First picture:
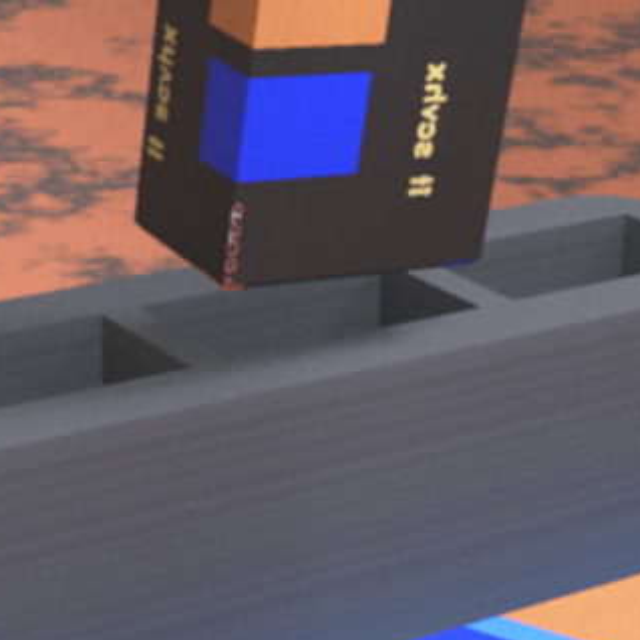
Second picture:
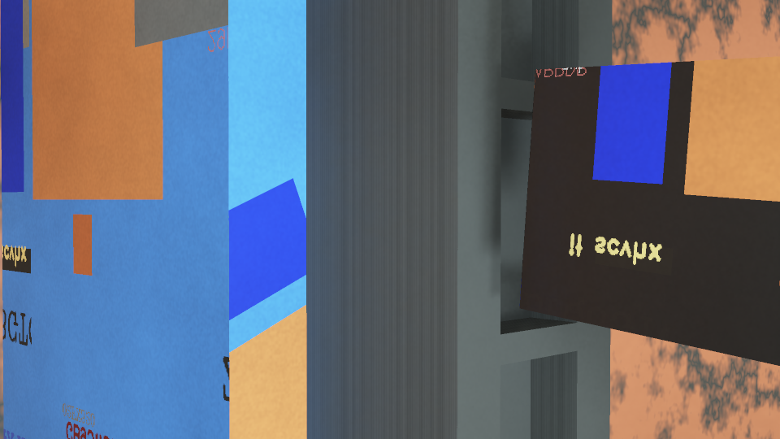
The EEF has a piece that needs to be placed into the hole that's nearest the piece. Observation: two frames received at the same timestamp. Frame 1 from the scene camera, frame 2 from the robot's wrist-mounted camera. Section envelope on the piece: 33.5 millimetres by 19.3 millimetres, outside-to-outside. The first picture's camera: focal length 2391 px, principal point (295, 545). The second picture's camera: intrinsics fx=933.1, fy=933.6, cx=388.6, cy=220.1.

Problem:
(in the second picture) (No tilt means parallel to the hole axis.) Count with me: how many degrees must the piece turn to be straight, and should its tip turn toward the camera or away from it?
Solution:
6 degrees, toward the camera.

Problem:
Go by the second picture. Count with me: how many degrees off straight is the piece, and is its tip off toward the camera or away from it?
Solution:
6 degrees, away from the camera.

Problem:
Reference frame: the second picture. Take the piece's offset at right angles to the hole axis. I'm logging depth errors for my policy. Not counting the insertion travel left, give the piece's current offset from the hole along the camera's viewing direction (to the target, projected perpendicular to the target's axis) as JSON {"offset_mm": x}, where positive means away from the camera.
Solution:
{"offset_mm": -6}

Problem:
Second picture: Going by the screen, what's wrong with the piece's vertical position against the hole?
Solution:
It's high

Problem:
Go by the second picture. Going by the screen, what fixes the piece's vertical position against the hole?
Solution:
Bring it lower

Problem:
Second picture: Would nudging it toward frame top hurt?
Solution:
Yes

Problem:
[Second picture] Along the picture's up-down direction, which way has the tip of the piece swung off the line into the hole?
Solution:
Upward

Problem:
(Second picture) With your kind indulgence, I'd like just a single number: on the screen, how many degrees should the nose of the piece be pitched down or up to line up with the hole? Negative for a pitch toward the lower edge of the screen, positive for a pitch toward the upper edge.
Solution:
-4°

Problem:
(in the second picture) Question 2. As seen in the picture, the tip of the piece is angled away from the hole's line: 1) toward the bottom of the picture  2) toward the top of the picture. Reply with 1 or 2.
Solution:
2
